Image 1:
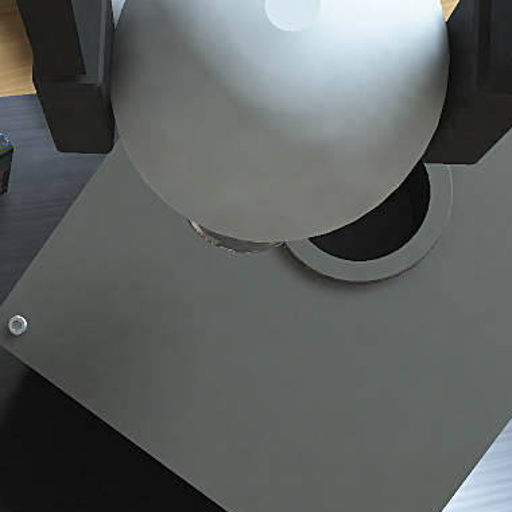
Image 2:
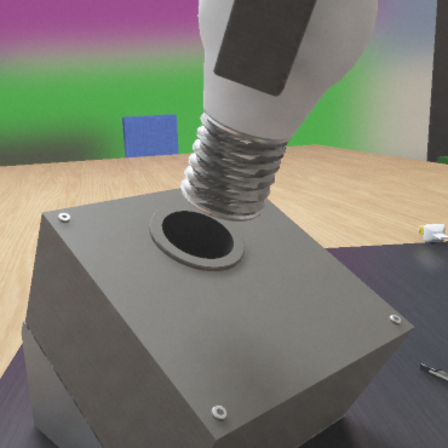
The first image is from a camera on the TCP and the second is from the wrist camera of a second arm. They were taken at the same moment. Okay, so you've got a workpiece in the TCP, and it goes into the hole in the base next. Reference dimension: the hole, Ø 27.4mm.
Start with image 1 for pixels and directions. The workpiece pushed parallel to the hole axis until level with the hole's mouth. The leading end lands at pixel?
(249, 215)
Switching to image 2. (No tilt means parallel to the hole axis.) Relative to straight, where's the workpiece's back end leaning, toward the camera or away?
It's leaning away from the camera.
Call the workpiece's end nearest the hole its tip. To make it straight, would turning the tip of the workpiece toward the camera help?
No
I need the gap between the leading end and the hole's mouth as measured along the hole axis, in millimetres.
29.7
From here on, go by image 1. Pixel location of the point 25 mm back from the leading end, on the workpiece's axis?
(258, 141)
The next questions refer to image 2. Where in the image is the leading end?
(221, 199)
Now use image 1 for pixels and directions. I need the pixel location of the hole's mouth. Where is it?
(360, 193)
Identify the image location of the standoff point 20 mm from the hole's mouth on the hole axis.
(370, 170)
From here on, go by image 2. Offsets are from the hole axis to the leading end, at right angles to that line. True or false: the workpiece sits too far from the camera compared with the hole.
False
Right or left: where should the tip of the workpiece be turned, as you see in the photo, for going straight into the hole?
left
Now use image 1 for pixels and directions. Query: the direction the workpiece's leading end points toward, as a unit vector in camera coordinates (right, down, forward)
[0.07, 0.07, 0.99]
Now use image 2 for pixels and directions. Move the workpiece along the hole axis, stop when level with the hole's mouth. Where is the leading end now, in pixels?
(192, 272)
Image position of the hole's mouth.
(198, 233)
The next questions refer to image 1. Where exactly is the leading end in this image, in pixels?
(247, 184)
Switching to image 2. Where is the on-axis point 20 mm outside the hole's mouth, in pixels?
(215, 188)
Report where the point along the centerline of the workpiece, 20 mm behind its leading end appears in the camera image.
(242, 138)
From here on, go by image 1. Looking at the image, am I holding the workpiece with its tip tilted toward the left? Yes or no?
Yes
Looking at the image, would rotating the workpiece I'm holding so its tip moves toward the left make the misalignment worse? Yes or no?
Yes
